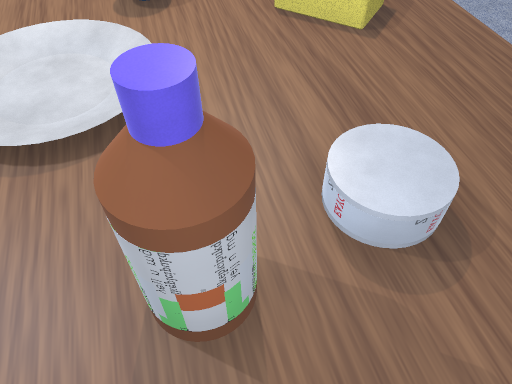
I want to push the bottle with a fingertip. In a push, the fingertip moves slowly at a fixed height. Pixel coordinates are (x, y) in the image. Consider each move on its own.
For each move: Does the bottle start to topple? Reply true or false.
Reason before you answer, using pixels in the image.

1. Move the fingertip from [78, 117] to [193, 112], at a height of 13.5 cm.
Center of mass: [189, 228]
The push is 13.5 cm up, and the edge of the base is 3.3 cm past the center of mass.
Tipping takes table friction over about 0.2, and most tables have more.
Answer: true

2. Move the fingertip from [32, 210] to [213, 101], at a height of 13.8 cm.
Center of mass: [189, 228]
The push is 13.8 cm up, and the edge of the base is 3.3 cm past the center of mass.
Tipping takes table friction over about 0.2, and most tables have more.
Answer: true
